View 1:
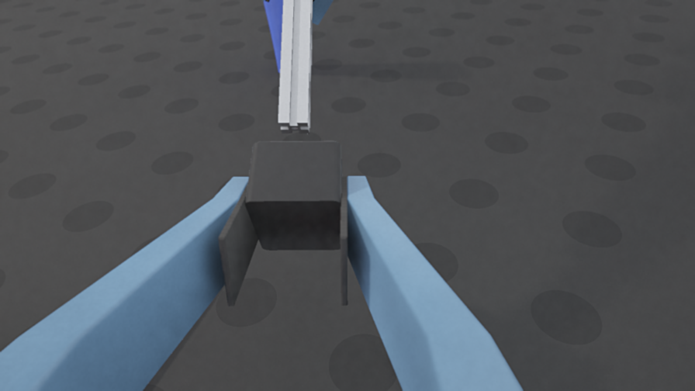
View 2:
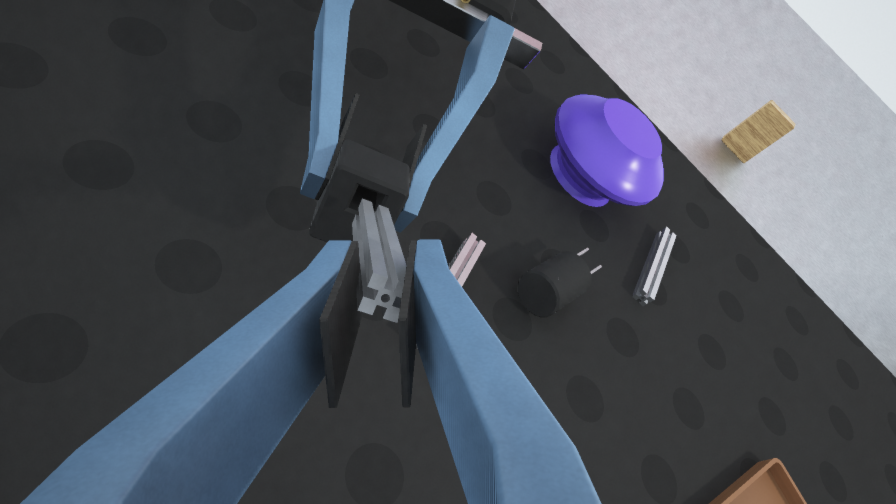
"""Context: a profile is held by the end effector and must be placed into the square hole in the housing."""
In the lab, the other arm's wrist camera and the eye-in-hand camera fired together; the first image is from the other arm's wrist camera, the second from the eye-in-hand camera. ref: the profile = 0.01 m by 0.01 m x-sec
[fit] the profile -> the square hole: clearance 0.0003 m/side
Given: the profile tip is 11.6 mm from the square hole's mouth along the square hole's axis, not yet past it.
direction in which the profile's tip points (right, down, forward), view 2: [-0.17, -0.31, 0.93]
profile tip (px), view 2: (370, 216)
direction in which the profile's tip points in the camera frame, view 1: [0.00, 0.97, -0.24]

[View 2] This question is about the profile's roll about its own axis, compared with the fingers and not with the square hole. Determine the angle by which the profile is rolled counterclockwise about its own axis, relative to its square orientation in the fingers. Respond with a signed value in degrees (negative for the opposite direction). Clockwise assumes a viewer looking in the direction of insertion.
-24
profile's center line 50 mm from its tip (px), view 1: (298, 5)
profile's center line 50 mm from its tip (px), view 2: (378, 261)
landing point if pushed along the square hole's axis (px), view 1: (292, 154)
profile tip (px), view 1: (294, 128)
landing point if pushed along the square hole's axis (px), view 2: (372, 199)

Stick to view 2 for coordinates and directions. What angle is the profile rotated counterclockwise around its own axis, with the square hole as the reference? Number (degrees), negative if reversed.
1

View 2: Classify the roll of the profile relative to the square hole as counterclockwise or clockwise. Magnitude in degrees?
counterclockwise, 1 degree

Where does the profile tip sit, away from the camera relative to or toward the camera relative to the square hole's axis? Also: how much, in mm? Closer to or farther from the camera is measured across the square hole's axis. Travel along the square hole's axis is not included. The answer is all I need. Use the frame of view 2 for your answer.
toward, 1.7 mm

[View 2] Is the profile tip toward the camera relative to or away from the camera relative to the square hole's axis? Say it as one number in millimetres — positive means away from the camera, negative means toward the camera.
-1.7
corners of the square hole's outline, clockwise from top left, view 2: (358, 186), (384, 197), (374, 219), (347, 208)
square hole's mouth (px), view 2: (366, 203)

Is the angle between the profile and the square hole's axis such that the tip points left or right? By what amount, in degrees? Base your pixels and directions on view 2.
left, 4 degrees

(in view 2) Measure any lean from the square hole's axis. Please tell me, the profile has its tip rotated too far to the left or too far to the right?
Too far to the left.
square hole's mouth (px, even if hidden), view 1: (297, 158)
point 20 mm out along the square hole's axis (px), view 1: (300, 114)
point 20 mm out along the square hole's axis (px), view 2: (362, 231)
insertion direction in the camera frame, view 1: [0.00, 0.85, -0.53]

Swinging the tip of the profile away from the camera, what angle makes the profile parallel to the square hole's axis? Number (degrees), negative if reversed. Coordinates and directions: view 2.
-17

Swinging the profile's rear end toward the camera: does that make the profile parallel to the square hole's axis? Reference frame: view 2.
no

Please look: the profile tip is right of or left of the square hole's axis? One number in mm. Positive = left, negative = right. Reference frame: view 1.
1.8
